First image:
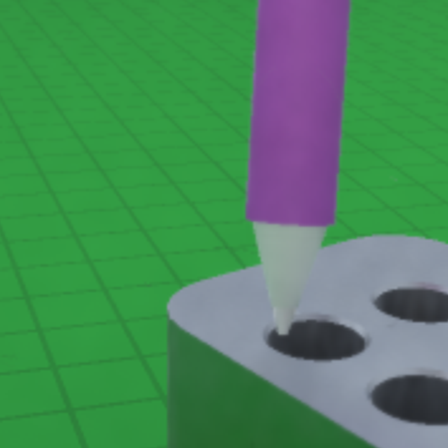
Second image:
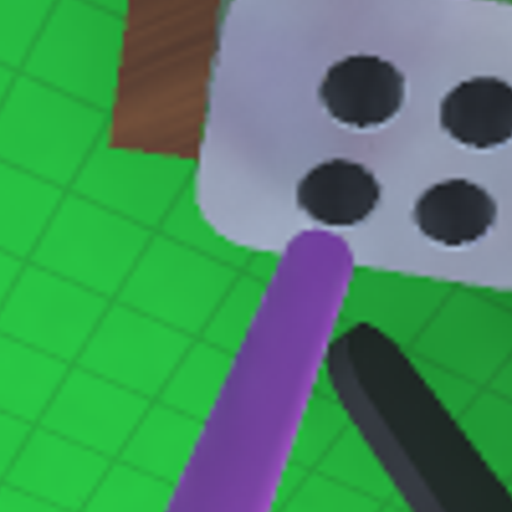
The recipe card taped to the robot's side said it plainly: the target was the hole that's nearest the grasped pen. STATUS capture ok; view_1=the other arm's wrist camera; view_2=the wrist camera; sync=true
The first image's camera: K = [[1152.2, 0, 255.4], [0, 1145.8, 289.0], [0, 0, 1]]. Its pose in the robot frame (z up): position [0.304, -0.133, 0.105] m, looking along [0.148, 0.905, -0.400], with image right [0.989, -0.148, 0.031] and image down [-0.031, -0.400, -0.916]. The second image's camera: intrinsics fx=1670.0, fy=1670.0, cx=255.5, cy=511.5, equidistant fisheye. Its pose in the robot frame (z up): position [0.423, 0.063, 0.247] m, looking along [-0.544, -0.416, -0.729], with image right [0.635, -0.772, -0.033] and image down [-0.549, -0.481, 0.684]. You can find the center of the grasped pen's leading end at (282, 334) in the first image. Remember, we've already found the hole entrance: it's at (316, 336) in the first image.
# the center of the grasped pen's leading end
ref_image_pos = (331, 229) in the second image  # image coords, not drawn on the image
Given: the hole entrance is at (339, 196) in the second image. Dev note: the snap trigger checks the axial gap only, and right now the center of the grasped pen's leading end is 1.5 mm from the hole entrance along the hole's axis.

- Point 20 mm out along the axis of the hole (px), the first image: (326, 163)
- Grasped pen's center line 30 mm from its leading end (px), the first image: (300, 53)
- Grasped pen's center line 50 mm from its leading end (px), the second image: (268, 385)
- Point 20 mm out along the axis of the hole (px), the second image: (340, 278)
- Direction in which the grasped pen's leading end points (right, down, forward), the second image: [0.18, -0.50, 0.84]
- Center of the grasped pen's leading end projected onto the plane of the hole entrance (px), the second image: (331, 224)
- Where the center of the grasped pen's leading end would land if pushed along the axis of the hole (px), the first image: (282, 346)
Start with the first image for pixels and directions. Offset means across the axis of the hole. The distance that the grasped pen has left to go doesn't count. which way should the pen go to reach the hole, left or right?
right
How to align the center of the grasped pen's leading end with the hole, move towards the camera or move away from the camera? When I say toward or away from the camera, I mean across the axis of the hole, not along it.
Away
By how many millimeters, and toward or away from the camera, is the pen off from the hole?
3.0 mm toward the camera.
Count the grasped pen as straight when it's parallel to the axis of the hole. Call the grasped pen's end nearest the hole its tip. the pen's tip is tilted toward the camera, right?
yes
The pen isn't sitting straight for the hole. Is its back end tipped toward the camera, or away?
Away
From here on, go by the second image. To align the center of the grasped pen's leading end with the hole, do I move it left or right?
Right
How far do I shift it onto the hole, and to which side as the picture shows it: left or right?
1.1 mm to the right
